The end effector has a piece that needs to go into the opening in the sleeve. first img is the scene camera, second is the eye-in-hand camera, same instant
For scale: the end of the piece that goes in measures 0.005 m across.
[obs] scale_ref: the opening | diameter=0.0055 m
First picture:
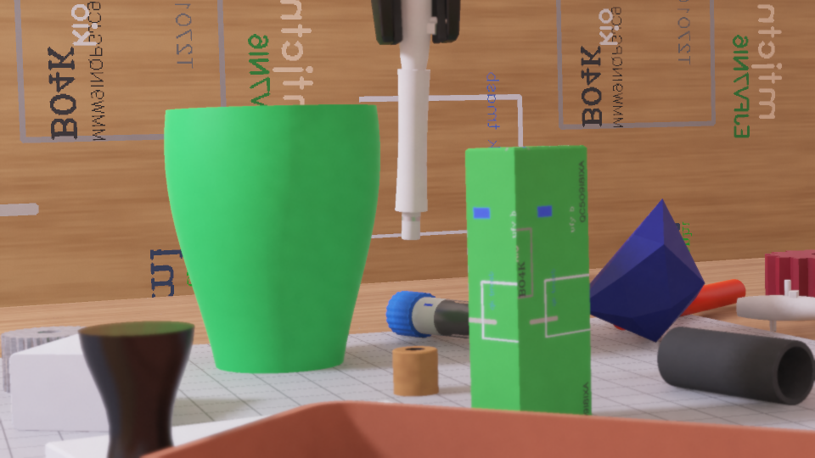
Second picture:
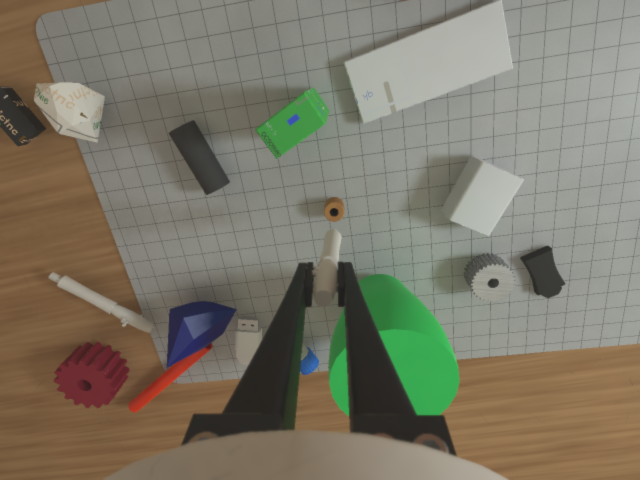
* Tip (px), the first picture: (410, 238)
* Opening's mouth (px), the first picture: (415, 349)
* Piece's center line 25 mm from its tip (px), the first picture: (412, 146)
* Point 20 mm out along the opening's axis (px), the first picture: (413, 275)
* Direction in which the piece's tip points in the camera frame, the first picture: [-0.02, 0.99, 0.13]
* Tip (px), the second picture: (333, 233)
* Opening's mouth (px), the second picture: (334, 212)
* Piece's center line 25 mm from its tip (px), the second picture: (331, 249)
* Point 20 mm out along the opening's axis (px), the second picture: (333, 224)
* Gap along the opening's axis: 30 mm
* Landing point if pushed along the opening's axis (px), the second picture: (334, 214)
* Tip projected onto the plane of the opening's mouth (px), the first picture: (413, 348)
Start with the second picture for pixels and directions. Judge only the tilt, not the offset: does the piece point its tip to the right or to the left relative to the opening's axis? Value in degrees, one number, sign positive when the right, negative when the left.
2
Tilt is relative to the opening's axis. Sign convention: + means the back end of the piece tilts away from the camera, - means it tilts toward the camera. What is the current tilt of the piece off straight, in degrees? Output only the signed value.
-4
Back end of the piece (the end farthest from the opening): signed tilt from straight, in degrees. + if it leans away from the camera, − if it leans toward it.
-4°
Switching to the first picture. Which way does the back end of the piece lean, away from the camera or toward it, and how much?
Toward the camera, 4 degrees.
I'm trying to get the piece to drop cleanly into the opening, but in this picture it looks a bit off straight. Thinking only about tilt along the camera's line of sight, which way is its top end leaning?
Toward the camera
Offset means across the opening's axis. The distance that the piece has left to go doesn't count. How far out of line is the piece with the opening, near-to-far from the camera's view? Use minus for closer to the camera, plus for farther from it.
+1 mm
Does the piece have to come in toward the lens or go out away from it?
in
